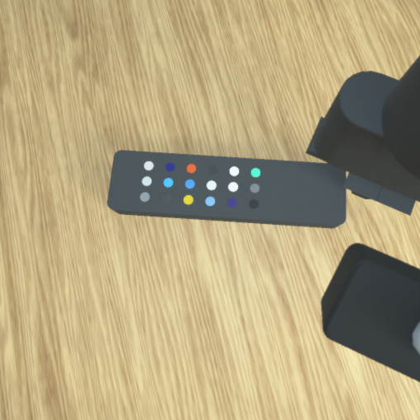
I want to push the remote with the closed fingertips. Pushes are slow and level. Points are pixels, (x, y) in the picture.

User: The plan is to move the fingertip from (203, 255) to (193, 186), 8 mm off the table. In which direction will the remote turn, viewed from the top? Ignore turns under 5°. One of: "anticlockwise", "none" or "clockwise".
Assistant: clockwise
